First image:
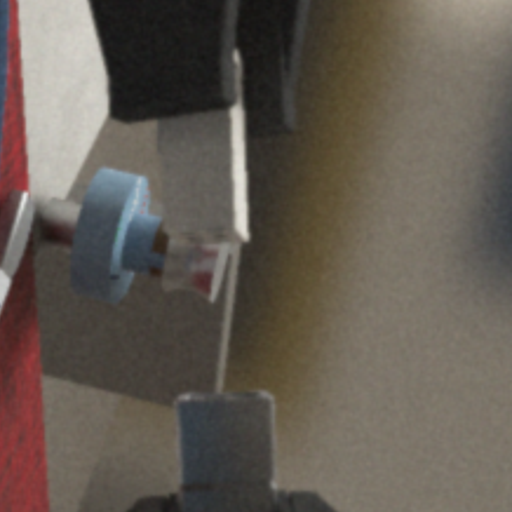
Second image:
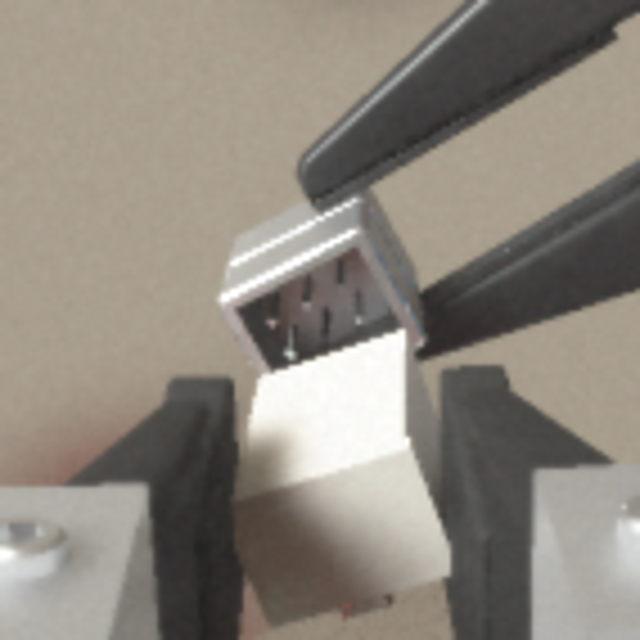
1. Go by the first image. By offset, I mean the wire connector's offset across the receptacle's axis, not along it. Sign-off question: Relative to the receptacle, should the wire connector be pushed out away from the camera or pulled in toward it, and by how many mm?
Out away from the camera, 3.0 mm
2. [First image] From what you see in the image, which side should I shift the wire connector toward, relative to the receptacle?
The right
